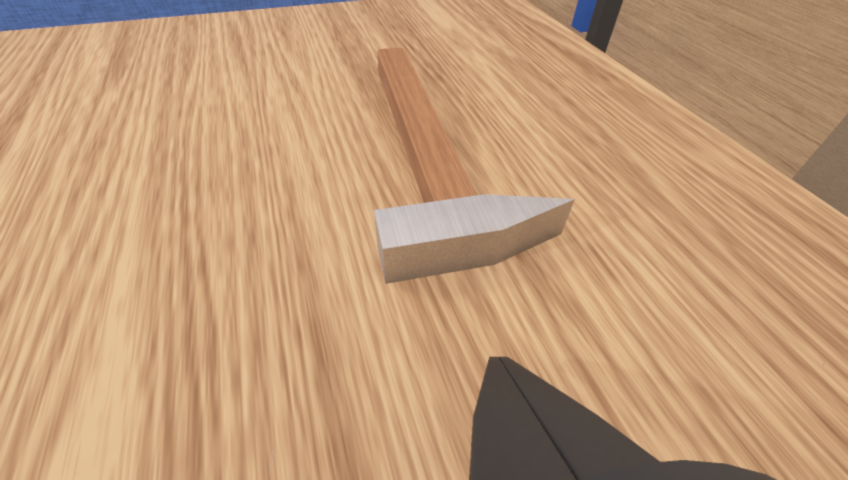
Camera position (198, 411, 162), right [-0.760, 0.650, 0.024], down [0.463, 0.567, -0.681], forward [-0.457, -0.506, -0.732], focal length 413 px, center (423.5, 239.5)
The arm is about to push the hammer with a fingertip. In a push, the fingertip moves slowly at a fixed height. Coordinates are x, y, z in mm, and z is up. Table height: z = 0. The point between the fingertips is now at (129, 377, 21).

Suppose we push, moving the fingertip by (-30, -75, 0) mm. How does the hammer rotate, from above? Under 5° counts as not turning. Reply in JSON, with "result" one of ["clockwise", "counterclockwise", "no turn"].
{"result": "clockwise"}

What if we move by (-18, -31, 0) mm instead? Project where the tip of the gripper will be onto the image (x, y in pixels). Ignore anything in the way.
(474, 284)

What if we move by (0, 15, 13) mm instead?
(537, 375)

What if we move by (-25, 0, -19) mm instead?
(530, 346)

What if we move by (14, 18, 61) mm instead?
(556, 329)

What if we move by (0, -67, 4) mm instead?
(386, 248)
